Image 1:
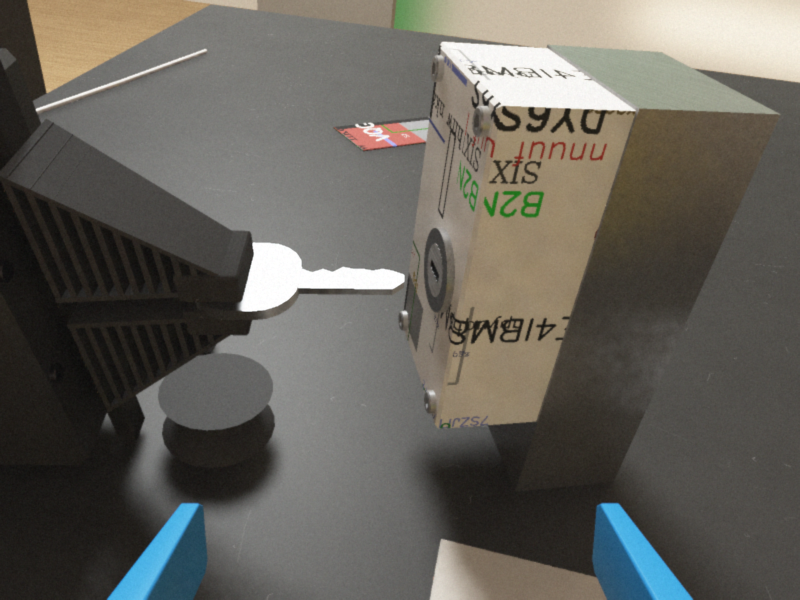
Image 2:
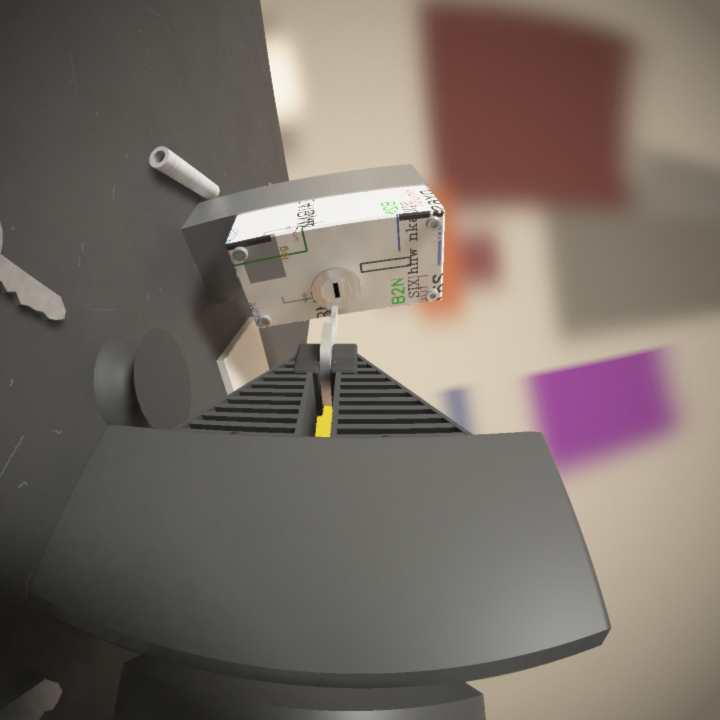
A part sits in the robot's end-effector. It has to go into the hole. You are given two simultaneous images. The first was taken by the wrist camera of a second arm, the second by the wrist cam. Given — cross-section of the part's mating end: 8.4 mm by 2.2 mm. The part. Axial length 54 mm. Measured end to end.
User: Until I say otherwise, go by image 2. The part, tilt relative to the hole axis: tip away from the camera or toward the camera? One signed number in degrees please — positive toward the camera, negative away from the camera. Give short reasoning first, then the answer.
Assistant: If it were straight, the part would be seen about 39° from end-on
It's seen about 29° from end-on
Its rear end leans 39 - 29 = 10° toward the camera, so its tip points away from the camera
Answer: -10
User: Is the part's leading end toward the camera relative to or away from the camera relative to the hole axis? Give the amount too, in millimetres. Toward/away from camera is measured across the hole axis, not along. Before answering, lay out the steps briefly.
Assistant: Image 2: tip at (335, 307), hole at (336, 290)
Image 1: tip at (403, 281), hole at (434, 270)
Let g be the gap along the axis, d the offset away from image 2's camera, and s the offset to the right in image 2
s ≈ -1.2 mm
In image 2 it looks 7.7 mm out along the axis: 0.59 g + 0.81 d = 7.7
In image 1 it looks 8.2 mm out along the axis: 0.96 g - 0.22 d - 0.17 s = 8.2
Solving: g = 9.0 mm, d = 2.9 mm
Answer: 2.9 mm away
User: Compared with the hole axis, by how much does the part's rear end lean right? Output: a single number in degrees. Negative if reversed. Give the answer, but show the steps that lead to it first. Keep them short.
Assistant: Tip at (335, 307)
50 mm back along its center line: (327, 381)
If it were straight, that would be at (344, 398)
The difference has a component of 14.7 px left
At about 2.96 px/mm, that's 14.7 / 2.96 = 5.0 mm
Its rear end leans asin(5.0 / 50) = 6° that way, so its tip points right
Answer: -6
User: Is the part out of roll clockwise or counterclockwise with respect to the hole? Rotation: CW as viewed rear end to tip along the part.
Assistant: Clockwise
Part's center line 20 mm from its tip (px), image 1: (327, 280)
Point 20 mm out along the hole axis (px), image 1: (361, 271)
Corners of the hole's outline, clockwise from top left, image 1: (431, 258), (439, 275), (438, 283), (430, 265)
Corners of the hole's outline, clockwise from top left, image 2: (332, 283), (337, 282), (340, 297), (335, 298)
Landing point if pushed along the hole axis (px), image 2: (334, 295)
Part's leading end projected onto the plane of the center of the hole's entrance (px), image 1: (436, 280)
